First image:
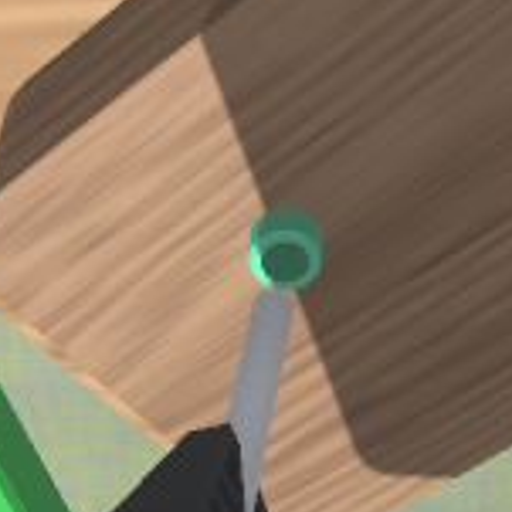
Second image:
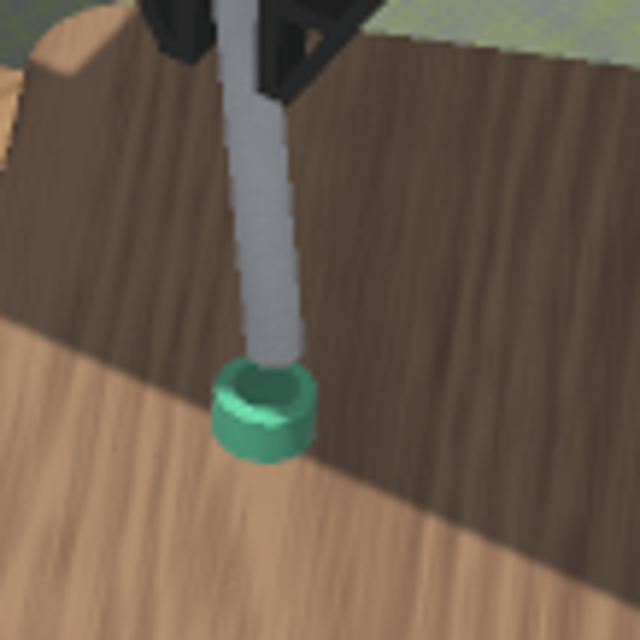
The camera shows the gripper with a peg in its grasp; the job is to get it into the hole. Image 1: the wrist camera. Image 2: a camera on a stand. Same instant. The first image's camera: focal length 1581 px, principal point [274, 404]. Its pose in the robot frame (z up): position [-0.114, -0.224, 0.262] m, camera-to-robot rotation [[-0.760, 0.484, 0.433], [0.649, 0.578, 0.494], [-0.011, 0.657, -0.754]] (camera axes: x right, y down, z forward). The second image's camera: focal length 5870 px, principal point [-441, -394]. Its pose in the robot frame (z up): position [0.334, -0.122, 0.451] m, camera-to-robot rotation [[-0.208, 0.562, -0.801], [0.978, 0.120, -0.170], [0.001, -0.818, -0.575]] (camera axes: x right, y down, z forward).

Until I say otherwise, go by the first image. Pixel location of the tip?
[273, 306]

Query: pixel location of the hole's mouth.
[285, 262]

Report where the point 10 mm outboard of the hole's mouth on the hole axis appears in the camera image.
[284, 314]

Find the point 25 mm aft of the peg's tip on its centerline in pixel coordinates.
[245, 435]

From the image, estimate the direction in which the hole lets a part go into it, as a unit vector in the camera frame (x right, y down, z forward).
[0.01, -0.66, 0.75]

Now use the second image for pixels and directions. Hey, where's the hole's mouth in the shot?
[266, 385]

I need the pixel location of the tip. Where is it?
[274, 348]

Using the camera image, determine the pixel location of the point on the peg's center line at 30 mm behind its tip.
[250, 76]

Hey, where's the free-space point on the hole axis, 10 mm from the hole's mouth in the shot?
[274, 297]

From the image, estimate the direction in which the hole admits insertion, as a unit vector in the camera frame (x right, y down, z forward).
[0.00, 0.82, 0.57]

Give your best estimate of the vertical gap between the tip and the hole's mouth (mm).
6.2 mm

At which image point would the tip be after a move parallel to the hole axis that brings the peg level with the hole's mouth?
[269, 403]

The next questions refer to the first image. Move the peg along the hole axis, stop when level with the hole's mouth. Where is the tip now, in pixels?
[274, 274]

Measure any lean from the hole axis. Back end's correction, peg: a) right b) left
a

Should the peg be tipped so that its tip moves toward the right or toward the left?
Its tip should move toward the left.

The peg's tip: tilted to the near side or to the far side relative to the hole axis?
far side

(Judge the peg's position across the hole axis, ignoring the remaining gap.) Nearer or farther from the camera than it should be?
farther
